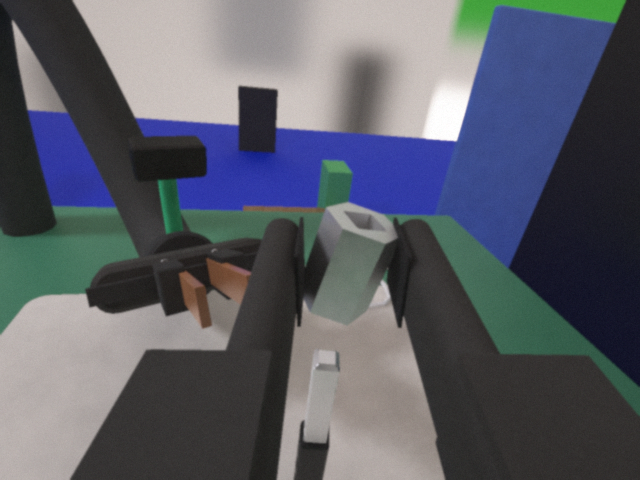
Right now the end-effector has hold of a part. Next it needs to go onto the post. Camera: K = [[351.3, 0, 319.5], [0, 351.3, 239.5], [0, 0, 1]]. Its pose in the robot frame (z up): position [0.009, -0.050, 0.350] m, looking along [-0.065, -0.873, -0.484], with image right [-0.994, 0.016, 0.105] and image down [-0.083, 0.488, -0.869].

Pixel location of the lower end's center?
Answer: x=332, y=299
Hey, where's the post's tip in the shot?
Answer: x=327, y=357
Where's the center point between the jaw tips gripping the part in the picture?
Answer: x=347, y=250
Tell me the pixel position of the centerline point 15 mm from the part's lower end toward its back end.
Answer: x=348, y=261
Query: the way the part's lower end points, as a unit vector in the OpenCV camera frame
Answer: [-0.30, 0.84, 0.45]
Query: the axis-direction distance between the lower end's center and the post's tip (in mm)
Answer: 30
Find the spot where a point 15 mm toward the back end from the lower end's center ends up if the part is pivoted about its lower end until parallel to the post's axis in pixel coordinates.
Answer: x=338, y=259
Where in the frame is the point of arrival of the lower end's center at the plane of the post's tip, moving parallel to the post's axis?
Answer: x=321, y=365
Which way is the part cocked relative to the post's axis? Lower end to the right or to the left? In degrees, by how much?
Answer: 11 degrees left
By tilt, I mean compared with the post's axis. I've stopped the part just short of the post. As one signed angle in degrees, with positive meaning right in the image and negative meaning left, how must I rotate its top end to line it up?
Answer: -11°
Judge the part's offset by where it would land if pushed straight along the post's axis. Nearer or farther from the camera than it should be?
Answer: nearer
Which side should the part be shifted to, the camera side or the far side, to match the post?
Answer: The far side, 4 mm.
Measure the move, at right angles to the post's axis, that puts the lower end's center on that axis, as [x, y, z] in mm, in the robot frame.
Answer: [-2.0, -4.0, 0.0]
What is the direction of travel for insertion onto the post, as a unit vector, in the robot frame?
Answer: [0.00, 0.00, -1.00]
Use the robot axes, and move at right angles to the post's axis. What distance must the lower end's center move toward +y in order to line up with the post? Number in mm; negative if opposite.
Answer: -4
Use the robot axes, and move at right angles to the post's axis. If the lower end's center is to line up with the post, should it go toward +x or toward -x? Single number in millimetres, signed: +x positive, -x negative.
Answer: -2
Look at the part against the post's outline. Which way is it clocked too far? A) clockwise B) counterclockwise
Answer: B
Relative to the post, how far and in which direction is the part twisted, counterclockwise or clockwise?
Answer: It's twisted 23° counterclockwise.
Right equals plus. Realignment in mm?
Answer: 1 mm
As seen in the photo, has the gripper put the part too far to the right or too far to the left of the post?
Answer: It has put it too far to the left.
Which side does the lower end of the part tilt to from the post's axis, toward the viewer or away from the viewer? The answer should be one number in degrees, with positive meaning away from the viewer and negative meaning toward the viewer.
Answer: -2
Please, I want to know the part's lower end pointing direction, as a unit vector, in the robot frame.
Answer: [0.20, 0.01, -0.98]
